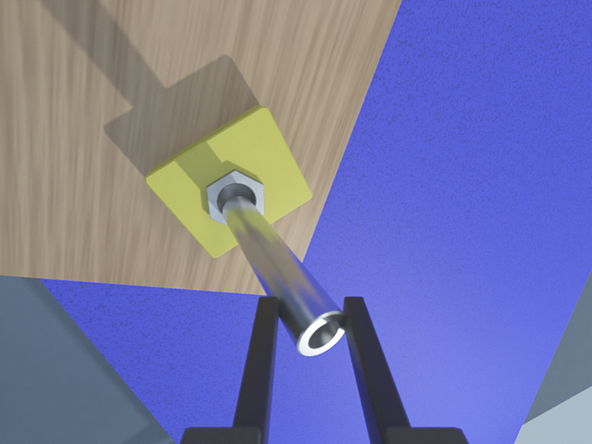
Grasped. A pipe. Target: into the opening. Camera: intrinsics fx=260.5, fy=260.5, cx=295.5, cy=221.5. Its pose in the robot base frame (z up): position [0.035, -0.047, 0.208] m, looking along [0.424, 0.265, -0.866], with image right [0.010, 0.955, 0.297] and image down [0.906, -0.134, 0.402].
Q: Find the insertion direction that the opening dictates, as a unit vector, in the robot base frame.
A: [0.00, 0.00, -1.00]
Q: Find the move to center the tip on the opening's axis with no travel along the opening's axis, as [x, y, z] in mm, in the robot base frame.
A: [-6.3, 0.1, 0.0]
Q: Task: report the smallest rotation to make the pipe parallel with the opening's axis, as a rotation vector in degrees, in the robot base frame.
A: [10, -5, 0]
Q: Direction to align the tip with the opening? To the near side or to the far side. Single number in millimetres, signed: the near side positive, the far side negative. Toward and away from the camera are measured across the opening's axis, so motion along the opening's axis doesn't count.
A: 6.2
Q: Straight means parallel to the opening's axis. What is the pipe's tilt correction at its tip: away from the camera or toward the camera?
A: The tip needs 7° away from the camera.
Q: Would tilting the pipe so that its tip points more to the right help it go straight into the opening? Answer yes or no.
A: yes
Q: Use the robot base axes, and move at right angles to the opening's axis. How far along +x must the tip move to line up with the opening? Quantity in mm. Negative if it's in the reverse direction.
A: -6.3
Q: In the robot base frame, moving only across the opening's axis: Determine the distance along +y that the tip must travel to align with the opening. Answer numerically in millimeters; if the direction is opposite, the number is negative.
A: 0.1
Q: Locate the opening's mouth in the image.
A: (237, 201)
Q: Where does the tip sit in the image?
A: (238, 211)
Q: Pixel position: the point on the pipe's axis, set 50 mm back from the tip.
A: (260, 243)
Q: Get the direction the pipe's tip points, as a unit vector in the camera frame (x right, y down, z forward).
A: [-0.46, -0.45, 0.77]
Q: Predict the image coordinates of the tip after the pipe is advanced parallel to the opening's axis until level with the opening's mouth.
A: (237, 209)
